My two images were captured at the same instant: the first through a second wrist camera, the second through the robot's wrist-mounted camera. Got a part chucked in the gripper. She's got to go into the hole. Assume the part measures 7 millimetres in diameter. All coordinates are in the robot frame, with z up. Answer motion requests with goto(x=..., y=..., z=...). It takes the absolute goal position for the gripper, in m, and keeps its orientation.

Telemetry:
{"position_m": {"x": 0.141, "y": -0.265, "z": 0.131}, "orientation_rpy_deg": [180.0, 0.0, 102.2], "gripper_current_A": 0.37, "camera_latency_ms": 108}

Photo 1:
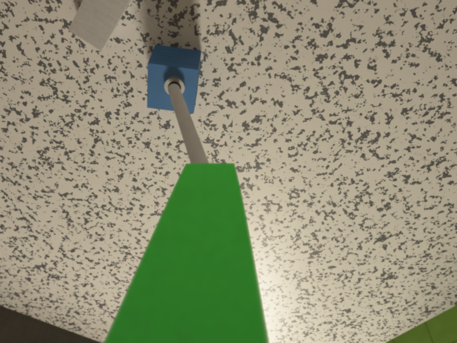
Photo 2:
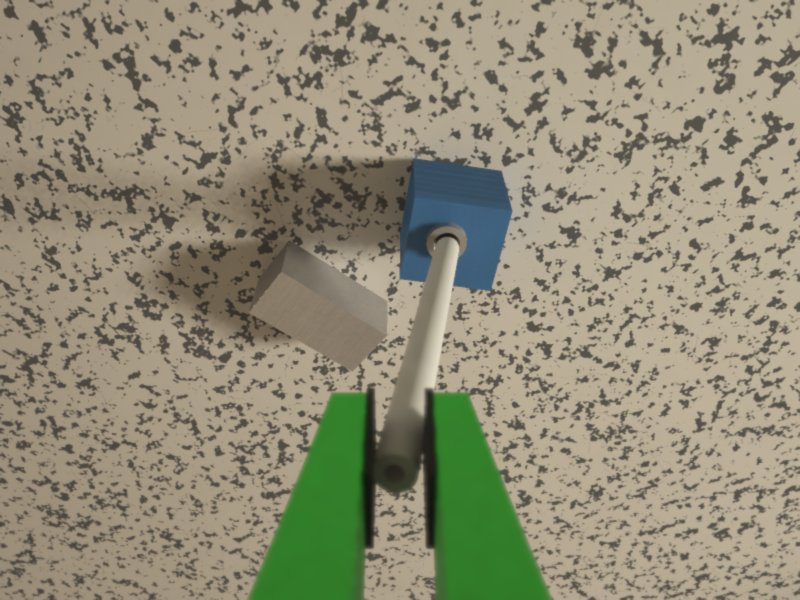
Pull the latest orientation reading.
[180.0, 0.0, 102.2]

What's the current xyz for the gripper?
{"x": 0.141, "y": -0.265, "z": 0.131}
